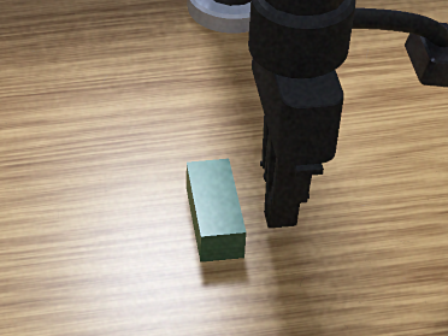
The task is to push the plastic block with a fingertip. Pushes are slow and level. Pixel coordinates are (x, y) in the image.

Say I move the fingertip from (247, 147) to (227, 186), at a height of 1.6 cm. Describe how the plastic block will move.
It slides, and turns counterclockwise by about 20° (seen from above).
